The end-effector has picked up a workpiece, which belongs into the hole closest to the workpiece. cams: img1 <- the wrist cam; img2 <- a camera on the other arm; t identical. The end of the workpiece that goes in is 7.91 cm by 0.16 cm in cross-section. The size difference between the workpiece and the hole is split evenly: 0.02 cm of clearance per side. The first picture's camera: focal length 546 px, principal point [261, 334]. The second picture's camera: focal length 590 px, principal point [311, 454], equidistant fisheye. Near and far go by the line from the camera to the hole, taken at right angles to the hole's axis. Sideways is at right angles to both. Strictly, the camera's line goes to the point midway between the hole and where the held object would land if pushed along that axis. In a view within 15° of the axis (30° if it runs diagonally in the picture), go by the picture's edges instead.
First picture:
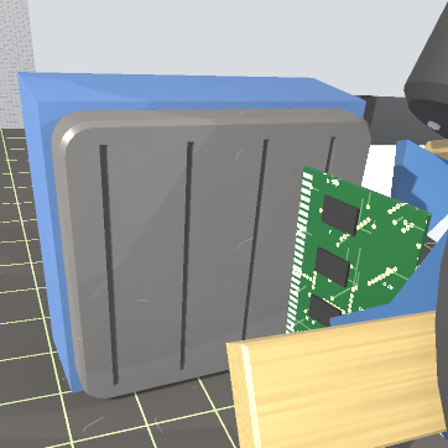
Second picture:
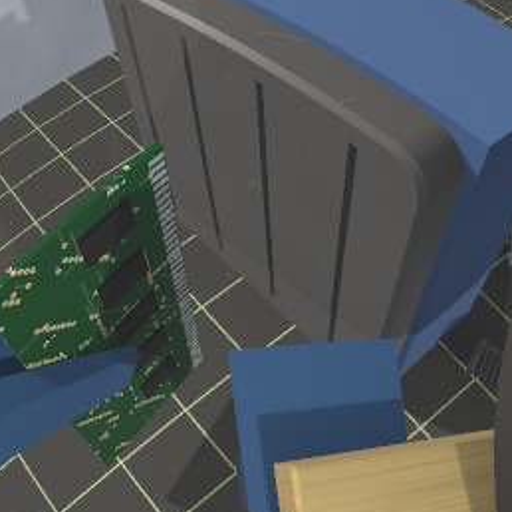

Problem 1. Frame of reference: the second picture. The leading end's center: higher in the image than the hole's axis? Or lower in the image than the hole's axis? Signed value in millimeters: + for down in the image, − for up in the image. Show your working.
Leading end at [184, 275], hole at [267, 213]
Gap along the axis ≈ 24.8 mm
Pushed straight in, it lands at [267, 213]
Its miss has a component of 0.1 px up in the image
Scale that way ≈ 4.2 px/mm
Offset = 0.1 / 4.2 = 0.0 mm
Answer: 0.0
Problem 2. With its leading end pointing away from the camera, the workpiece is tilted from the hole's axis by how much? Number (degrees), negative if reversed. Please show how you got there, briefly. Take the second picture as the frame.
If it were straight, the workpiece would be seen about 77° from end-on
It's seen about 68° from end-on
Its rear end leans 77 - 68 = 9° towards the camera, so its leading end points away from the camera
Answer: 9
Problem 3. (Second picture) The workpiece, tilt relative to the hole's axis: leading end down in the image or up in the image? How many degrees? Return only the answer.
6° up
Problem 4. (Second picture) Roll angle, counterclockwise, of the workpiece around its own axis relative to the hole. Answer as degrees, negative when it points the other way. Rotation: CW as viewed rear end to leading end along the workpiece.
0
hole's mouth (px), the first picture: [253, 261]
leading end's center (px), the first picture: [290, 300]
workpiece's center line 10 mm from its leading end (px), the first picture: [312, 314]
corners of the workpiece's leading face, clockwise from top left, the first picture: [302, 172], [307, 172], [280, 398], [277, 400]
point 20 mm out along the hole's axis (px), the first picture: [282, 292]
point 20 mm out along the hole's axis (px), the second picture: [200, 262]
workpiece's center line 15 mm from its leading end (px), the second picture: [138, 321]
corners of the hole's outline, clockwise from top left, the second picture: [255, 85], [262, 90], [275, 297], [270, 293]
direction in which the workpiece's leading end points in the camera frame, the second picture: [0.59, -0.75, 0.30]
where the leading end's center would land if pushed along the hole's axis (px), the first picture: [253, 261]
